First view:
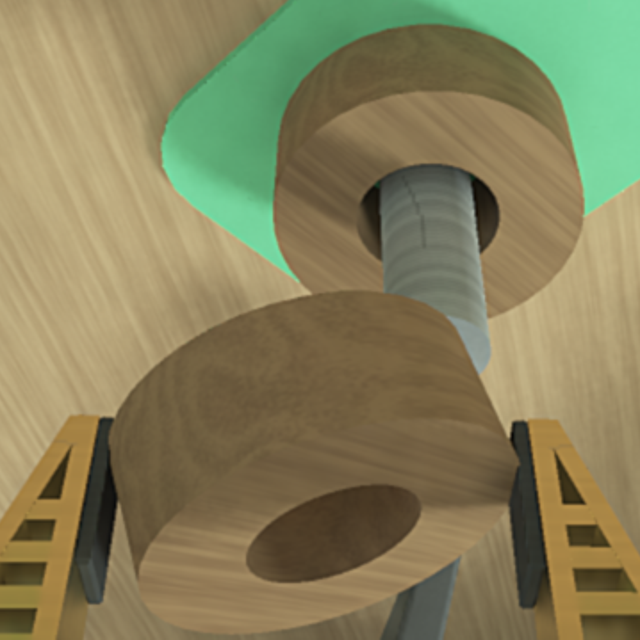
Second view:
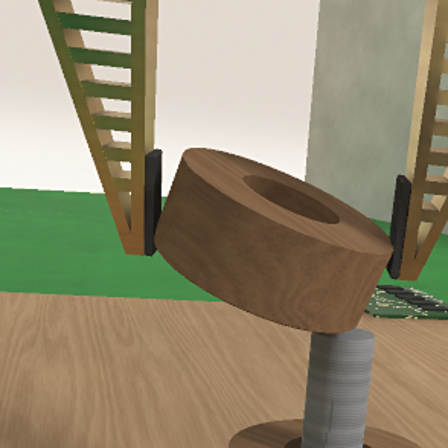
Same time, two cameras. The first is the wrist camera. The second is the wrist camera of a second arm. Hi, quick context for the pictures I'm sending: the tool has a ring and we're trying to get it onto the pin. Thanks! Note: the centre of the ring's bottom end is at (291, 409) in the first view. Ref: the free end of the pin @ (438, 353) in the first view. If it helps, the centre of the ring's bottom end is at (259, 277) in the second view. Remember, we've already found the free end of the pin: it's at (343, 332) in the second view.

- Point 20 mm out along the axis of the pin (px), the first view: (449, 500)
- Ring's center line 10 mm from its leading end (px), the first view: (319, 490)
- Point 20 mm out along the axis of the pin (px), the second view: (354, 221)
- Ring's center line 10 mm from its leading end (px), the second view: (280, 226)
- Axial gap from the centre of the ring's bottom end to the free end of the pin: 9 mm
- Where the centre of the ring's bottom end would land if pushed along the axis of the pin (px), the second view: (255, 324)
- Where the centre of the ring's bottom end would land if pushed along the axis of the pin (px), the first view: (294, 351)
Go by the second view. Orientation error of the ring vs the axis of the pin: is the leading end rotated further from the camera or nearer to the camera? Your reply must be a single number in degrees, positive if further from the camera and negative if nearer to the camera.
+9
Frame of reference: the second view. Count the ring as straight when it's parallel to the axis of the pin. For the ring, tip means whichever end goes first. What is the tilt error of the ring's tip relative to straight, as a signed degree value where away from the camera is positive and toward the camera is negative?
+9°
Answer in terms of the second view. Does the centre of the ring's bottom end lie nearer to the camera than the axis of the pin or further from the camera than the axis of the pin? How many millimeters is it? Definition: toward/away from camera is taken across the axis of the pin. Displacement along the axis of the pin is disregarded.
0 mm
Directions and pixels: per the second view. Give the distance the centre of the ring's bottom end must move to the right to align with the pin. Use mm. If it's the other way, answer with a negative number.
+16
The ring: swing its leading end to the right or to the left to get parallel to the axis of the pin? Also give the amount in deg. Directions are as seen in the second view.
18° right
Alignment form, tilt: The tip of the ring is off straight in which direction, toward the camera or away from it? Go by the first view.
The tip is off straight by 10° toward the camera.
